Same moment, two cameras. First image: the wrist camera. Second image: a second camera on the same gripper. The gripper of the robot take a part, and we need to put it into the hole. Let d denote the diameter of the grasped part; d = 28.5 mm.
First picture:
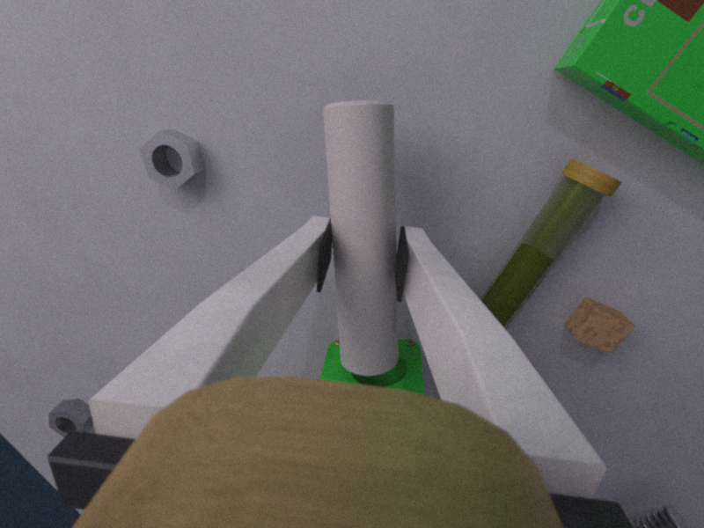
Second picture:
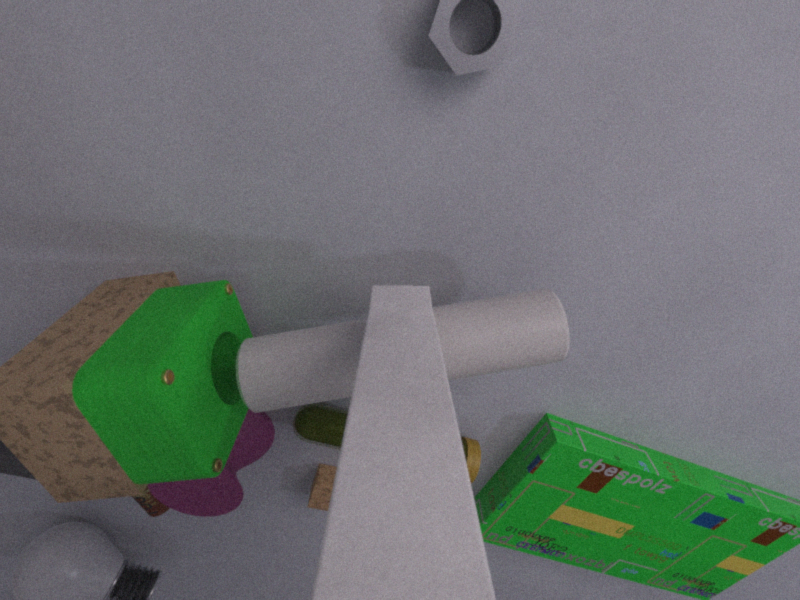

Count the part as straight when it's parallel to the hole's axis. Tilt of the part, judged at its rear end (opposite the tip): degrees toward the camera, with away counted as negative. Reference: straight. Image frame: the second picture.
-4°
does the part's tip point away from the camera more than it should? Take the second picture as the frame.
no
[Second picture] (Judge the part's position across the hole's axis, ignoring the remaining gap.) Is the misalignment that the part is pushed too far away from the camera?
No
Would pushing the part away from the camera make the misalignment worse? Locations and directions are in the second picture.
No
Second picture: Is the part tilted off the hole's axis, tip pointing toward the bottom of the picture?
Yes
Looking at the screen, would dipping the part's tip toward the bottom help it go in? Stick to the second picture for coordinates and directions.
No
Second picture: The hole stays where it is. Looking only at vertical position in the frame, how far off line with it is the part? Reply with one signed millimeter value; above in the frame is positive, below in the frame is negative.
-4.0 mm
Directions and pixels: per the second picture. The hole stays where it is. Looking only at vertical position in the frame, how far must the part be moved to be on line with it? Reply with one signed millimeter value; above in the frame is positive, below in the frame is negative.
+4.0 mm
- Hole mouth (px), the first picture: (378, 367)
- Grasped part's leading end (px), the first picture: (369, 361)
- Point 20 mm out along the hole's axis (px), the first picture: (377, 336)
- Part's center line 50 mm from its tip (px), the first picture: (365, 266)
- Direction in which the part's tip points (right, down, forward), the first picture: [0.05, 0.95, 0.31]
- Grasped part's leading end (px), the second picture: (249, 375)
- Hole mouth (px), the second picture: (230, 367)
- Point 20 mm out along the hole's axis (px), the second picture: (277, 362)
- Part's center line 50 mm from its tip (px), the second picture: (377, 354)
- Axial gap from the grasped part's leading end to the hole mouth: 12.9 mm
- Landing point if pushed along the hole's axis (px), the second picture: (217, 379)
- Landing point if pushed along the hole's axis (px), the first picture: (370, 381)
